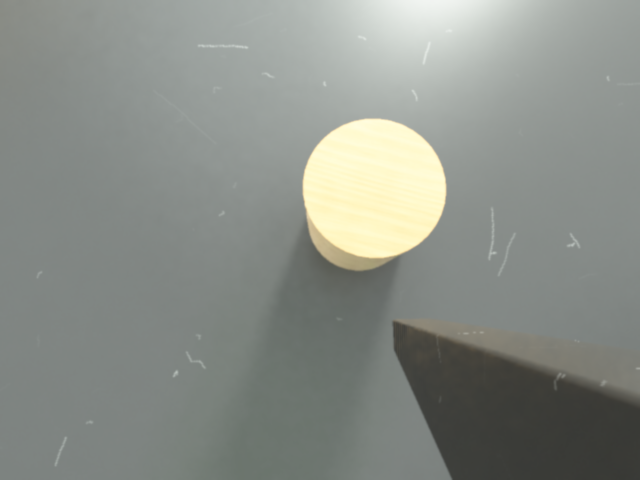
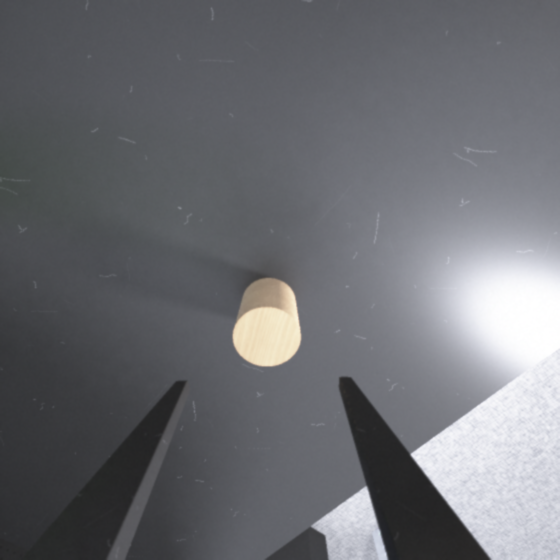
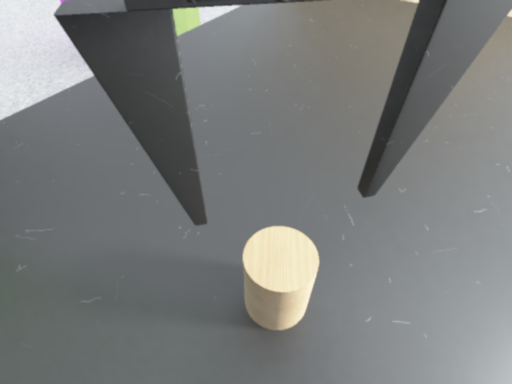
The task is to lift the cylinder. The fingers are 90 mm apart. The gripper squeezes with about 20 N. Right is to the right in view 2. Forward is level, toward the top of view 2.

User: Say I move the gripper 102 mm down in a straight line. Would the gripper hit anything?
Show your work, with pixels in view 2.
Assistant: Path of the gripper's tip: (264, 383) to (268, 309)
Height above the table: 117 mm to 16 mm
Nothing is in the way.
Answer: No
